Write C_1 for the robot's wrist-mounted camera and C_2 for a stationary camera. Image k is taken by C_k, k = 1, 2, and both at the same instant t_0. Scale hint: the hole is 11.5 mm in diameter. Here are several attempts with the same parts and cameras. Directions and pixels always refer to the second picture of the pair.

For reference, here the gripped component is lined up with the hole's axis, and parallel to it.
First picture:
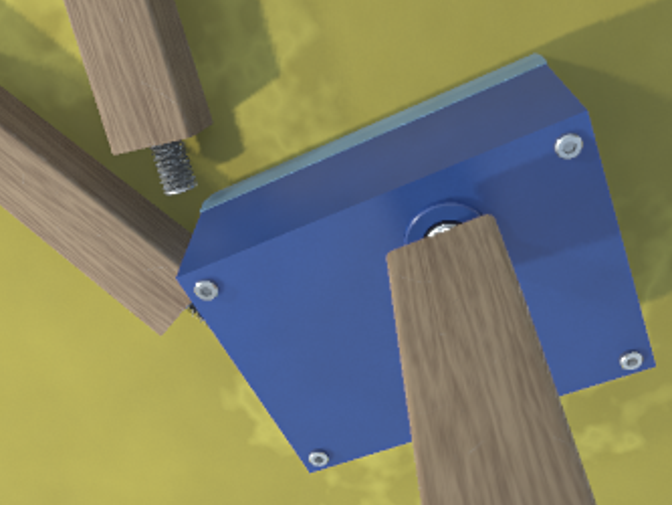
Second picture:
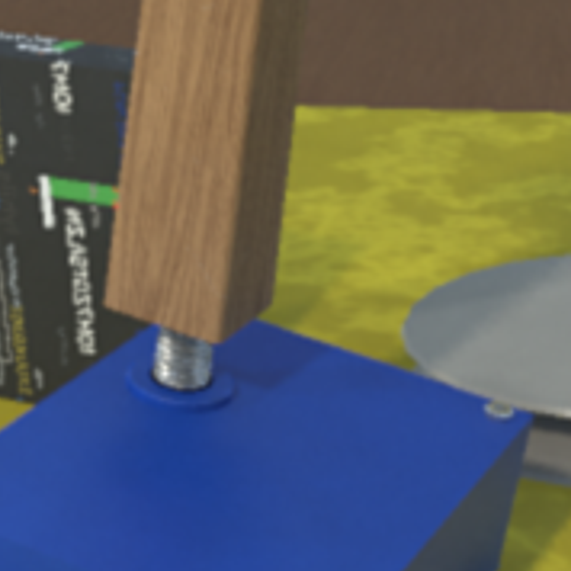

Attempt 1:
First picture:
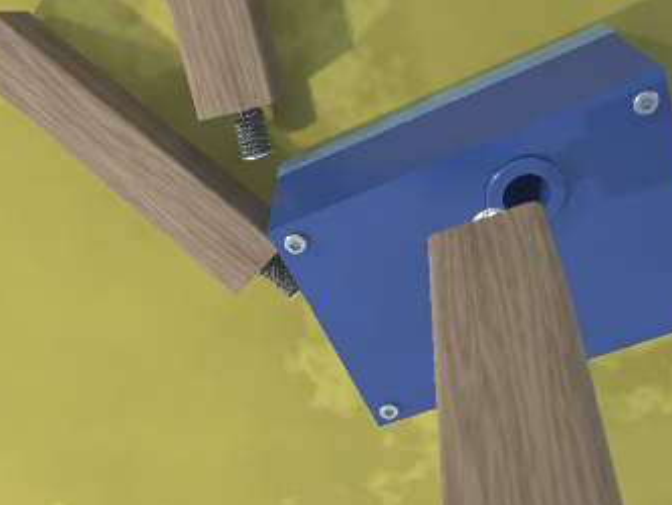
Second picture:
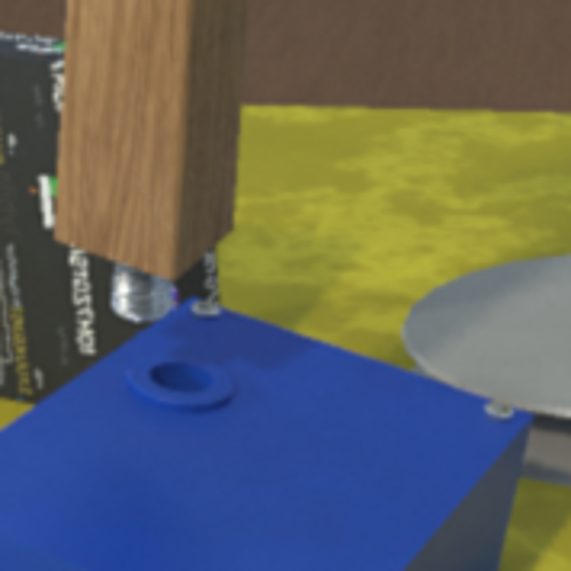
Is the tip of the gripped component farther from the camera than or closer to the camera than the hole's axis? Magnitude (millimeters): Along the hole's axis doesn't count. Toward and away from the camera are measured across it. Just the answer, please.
7 mm closer
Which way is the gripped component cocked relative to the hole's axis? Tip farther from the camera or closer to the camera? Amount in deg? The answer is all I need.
5.7 deg farther
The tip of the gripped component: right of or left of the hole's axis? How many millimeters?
8 mm left
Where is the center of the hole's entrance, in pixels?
[181, 377]
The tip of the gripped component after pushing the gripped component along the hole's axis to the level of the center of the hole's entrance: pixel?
[132, 389]
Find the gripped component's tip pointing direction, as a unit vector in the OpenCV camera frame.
[-0.17, 0.78, 0.60]
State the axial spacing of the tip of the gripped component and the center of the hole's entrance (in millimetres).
16

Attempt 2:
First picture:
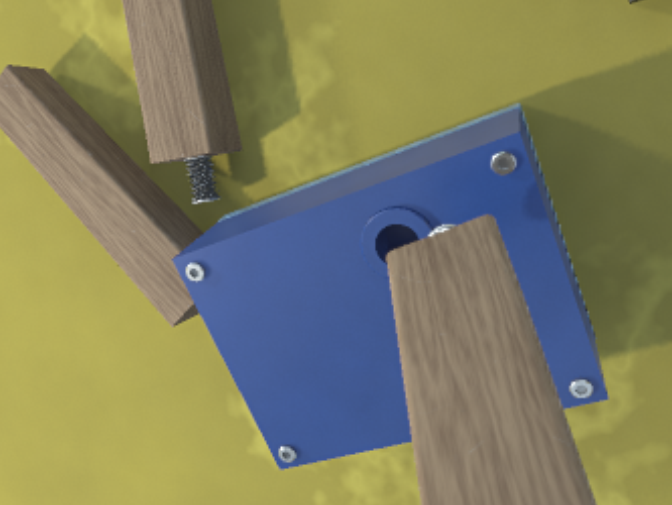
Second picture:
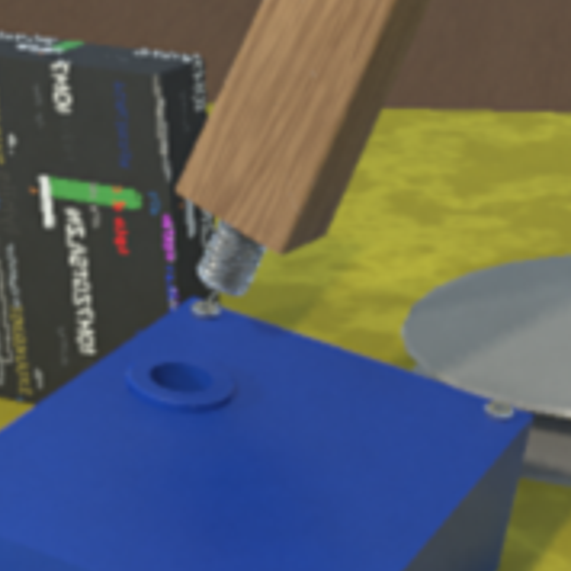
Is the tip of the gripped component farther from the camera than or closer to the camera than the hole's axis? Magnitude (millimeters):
14 mm farther
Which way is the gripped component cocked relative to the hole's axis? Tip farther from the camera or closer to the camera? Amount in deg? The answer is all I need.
1.4 deg closer
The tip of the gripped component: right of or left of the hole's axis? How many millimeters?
5 mm right
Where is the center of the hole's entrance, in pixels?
[181, 377]
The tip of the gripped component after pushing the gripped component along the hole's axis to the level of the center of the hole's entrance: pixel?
[213, 347]
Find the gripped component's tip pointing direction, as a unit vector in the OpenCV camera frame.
[-0.45, 0.78, 0.43]
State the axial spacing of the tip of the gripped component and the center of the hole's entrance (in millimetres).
14

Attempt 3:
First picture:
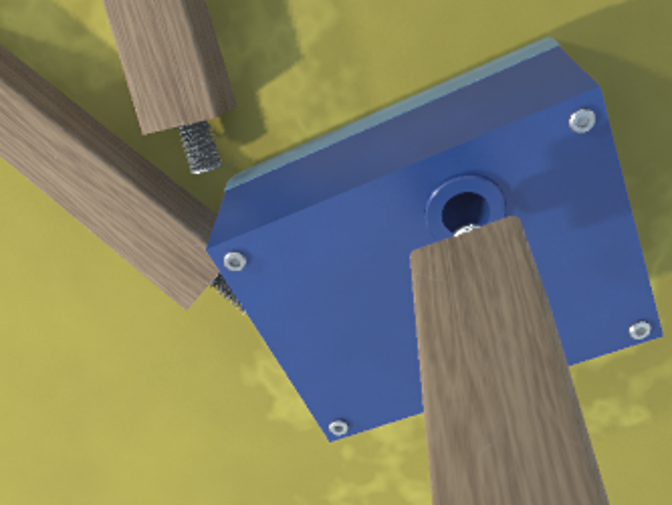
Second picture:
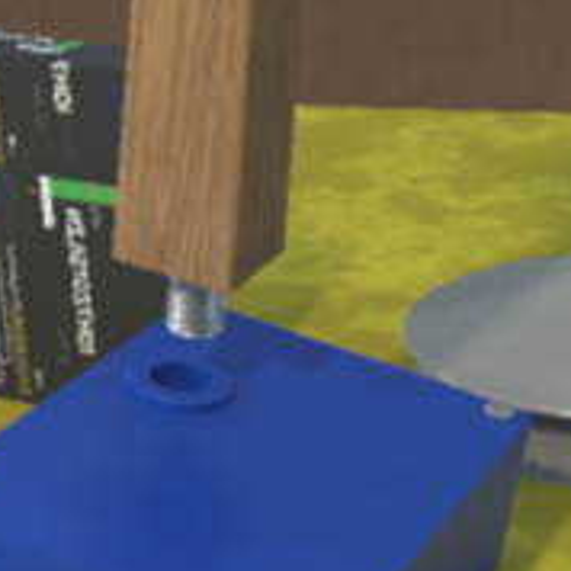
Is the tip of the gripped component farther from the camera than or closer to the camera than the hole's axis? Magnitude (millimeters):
1 mm closer
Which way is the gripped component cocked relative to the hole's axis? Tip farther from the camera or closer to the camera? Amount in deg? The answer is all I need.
2.1 deg farther
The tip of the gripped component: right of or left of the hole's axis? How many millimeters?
1 mm right
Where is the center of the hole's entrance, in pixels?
[181, 377]
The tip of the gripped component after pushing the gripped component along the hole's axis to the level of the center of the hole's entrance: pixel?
[187, 381]
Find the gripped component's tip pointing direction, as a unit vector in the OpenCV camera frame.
[-0.16, 0.82, 0.55]
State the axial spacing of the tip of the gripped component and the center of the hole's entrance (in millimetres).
11

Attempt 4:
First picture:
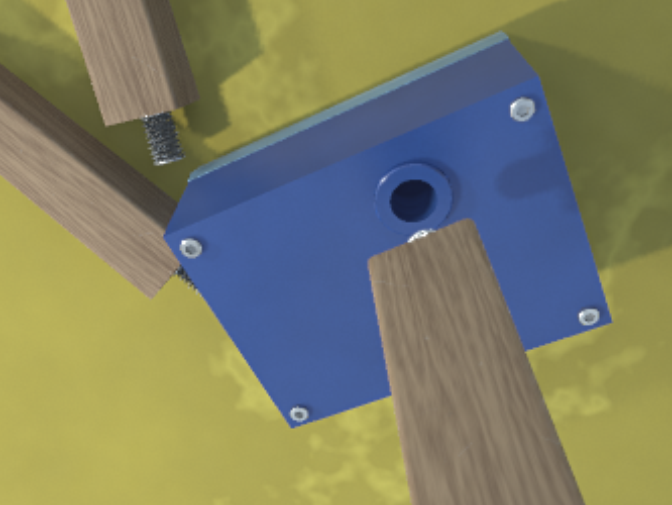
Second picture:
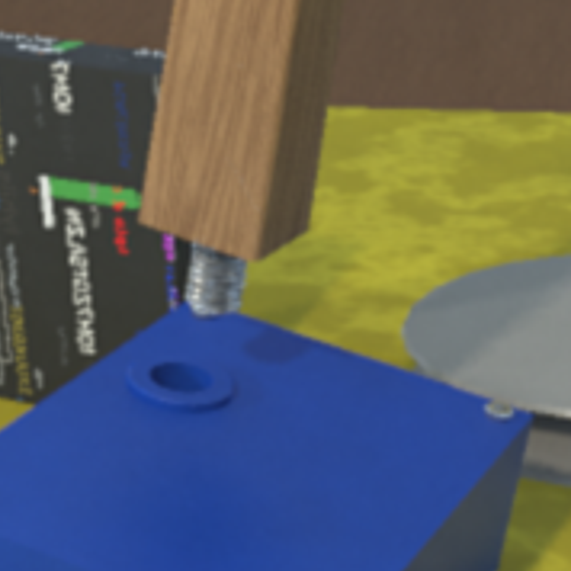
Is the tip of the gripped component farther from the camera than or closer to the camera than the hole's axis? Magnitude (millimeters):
1 mm closer
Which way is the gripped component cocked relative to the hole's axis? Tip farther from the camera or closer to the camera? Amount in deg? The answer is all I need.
1.8 deg closer
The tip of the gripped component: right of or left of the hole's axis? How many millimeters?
4 mm right
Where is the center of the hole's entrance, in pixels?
[181, 377]
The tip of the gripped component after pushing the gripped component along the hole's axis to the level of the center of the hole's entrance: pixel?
[202, 384]
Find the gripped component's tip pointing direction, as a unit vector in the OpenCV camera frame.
[-0.22, 0.85, 0.48]
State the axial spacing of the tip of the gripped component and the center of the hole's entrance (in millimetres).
16
